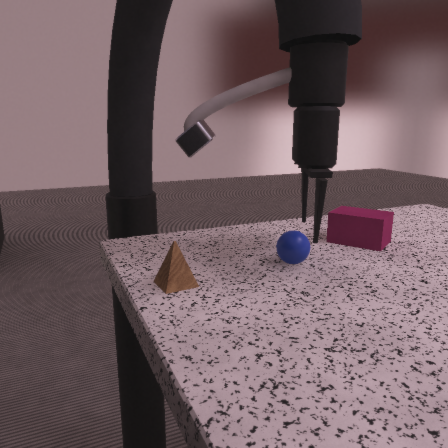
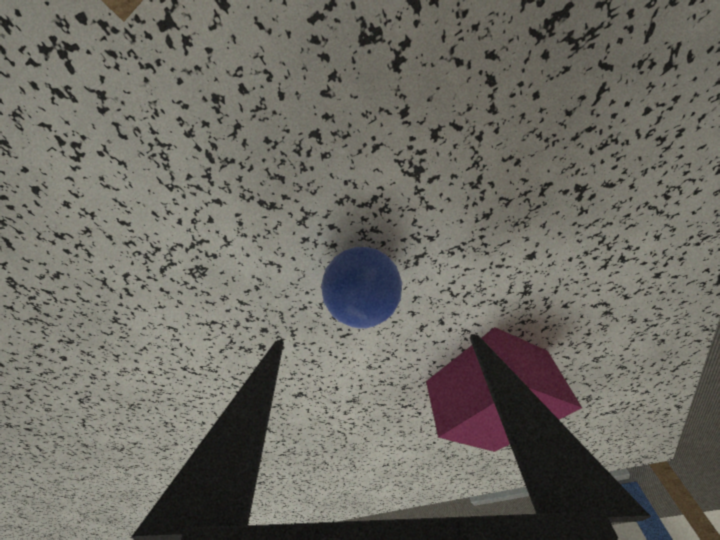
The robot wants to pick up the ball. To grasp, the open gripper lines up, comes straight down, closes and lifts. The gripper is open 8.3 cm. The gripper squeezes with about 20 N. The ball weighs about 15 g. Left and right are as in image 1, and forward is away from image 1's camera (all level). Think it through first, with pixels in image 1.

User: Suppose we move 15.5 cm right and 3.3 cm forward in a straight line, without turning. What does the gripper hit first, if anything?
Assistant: Path of the gripper's tip: (309, 231) to (437, 224)
Height above the table: 3.4 cm to 3.4 cm
After 5.7 cm, a finger hits the plastic block at (349, 215).
Answer: The plastic block
